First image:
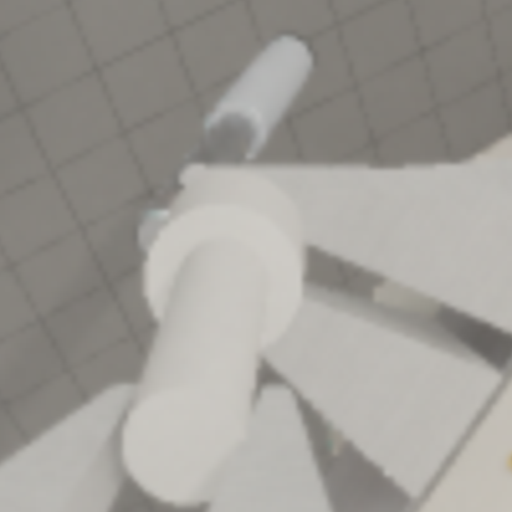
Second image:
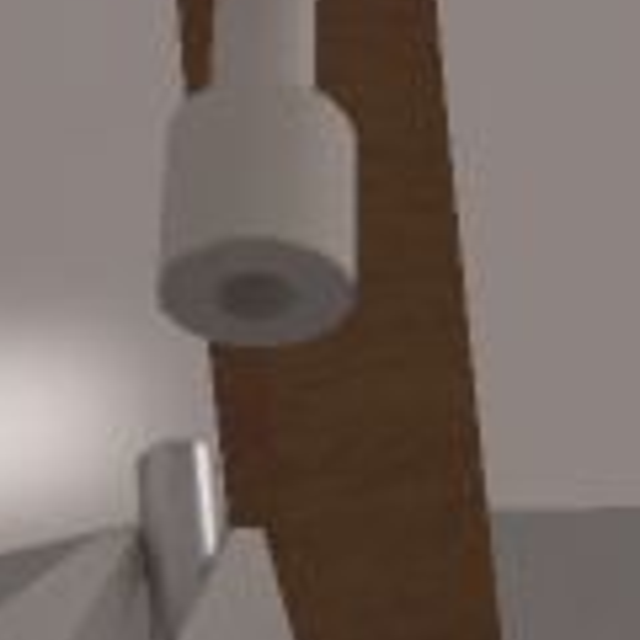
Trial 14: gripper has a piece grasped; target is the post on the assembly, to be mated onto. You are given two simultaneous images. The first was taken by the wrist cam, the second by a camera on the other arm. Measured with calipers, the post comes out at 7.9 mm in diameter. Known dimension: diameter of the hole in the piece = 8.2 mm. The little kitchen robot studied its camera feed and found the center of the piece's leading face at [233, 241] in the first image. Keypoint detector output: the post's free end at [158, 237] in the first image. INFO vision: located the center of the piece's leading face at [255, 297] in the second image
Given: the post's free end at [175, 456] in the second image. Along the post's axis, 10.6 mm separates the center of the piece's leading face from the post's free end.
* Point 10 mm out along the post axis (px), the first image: [141, 261]
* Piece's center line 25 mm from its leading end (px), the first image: [219, 295]
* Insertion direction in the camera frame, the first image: [-0.02, -0.27, 0.96]
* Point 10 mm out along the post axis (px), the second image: [168, 371]
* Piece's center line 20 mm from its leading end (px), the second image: [260, 132]
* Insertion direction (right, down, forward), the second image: [0.20, 0.80, -0.57]
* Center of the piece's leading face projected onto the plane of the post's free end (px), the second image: [267, 388]
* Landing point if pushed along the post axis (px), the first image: [247, 216]
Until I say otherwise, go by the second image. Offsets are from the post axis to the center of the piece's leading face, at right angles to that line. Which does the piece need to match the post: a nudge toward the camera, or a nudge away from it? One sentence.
It needs a nudge away from the camera.
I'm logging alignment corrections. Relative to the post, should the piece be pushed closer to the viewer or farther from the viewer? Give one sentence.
It should be pushed farther from the viewer.
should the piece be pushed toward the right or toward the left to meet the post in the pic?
toward the left
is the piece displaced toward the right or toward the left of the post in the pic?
toward the right
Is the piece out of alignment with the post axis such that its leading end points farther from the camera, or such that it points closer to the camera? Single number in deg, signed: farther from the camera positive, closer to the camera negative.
+4
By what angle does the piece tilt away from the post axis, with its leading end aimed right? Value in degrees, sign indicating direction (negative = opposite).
-7
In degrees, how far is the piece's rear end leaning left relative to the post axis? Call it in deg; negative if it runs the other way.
-7
